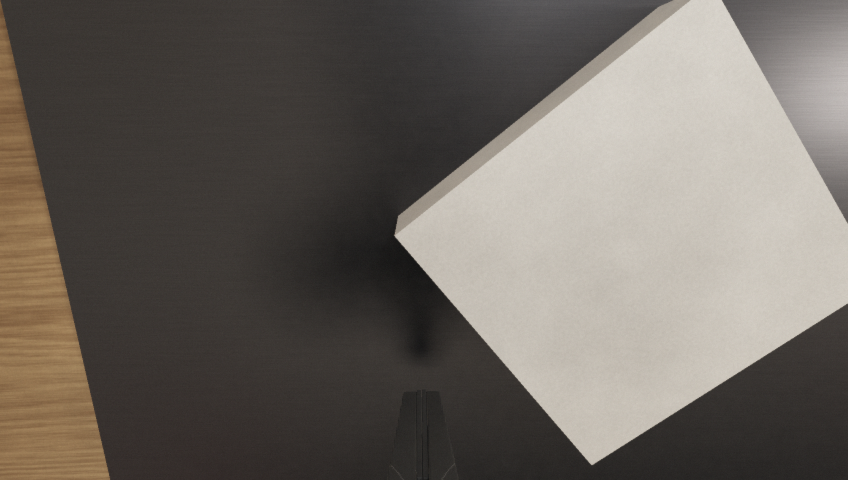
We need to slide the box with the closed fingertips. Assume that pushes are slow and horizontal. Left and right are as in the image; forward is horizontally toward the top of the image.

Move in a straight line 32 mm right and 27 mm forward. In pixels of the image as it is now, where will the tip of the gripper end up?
(531, 318)

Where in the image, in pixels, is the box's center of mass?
(623, 247)

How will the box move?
It slides along with almost no turn.

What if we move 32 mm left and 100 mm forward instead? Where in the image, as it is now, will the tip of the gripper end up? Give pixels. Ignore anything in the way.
(292, 51)

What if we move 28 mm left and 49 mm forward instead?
(319, 249)

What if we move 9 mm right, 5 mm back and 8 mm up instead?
(451, 430)

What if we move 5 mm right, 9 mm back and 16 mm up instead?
(439, 461)
